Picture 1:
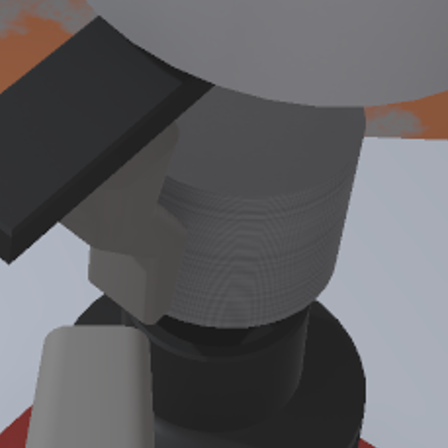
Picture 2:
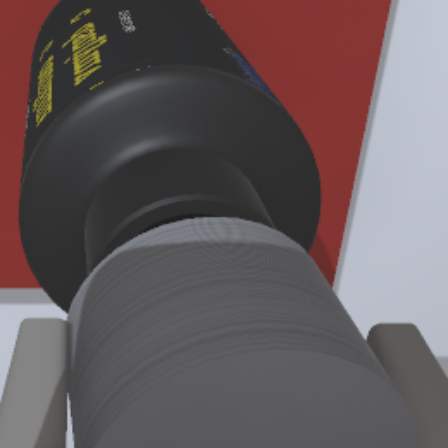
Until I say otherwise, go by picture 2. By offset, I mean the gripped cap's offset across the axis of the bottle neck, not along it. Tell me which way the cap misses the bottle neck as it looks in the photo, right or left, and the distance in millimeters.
Left, 1 millimeter
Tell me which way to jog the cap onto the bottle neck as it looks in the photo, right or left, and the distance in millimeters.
Right, 1 millimeter
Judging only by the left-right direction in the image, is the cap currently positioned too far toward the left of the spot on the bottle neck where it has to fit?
Yes
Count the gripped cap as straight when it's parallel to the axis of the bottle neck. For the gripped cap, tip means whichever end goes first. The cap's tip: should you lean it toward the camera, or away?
away
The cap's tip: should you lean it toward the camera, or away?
away
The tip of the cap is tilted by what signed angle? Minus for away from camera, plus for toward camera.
+3°
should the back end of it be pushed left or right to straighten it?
left
